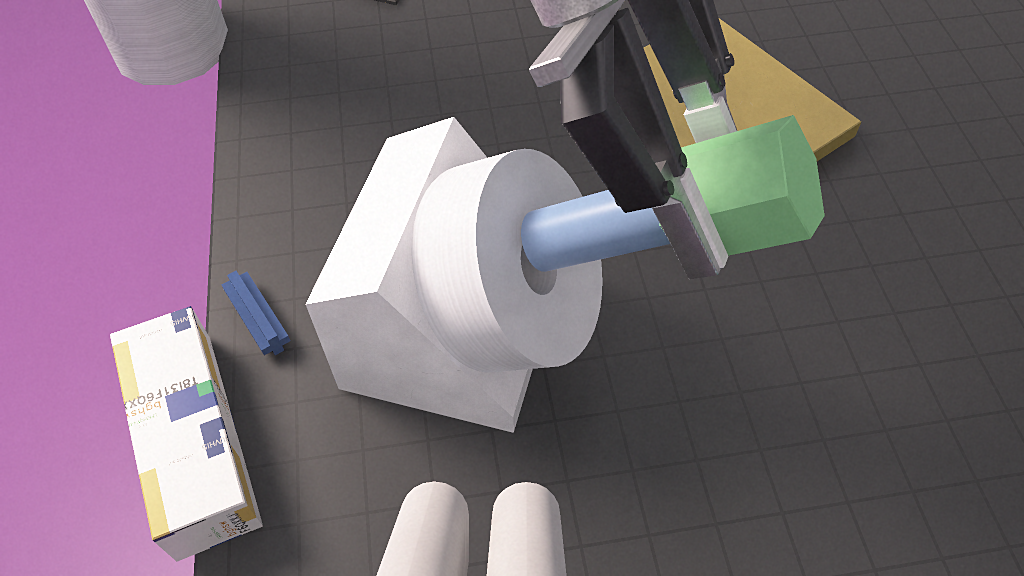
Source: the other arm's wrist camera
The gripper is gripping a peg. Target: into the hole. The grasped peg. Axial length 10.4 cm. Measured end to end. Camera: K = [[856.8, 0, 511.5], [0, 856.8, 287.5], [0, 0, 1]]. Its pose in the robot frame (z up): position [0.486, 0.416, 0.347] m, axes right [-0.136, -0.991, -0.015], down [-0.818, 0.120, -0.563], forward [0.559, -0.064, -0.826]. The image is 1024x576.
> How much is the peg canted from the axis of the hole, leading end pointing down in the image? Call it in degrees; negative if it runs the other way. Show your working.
Leading end at (539, 241)
50 mm back along its center line: (652, 212)
If it were straight, that would be at (653, 218)
The difference has a component of 5.8 px up in the image
At about 2.79 px/mm, that's 5.8 / 2.79 = 2.1 mm
Its back end leans asin(2.1 / 50) = 2° that way, so its leading end points down in the image
=> 2
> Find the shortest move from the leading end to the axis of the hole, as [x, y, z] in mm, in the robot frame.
[-7.2, -0.3, -4.9]
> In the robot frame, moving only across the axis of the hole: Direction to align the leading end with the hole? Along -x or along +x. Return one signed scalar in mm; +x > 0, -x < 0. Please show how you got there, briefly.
Move down in the image ≈ 8.7 mm, along [-0.81, -0.07, -0.58]
Move farther from the camera ≈ -0.4 mm, along [0.49, -0.64, -0.60]
x: 8.7 × -0.81 + -0.4 × 0.49 = -7.2 mm
=> -7.2
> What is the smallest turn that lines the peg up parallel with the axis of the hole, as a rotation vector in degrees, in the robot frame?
[1, -2, -2]
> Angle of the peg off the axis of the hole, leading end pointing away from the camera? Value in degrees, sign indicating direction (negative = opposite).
-1
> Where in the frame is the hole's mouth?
(539, 263)
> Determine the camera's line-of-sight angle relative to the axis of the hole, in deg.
56 deg
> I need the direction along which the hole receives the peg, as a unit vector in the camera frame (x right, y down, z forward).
[-0.80, 0.13, 0.59]
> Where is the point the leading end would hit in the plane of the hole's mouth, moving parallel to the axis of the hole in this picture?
(535, 241)
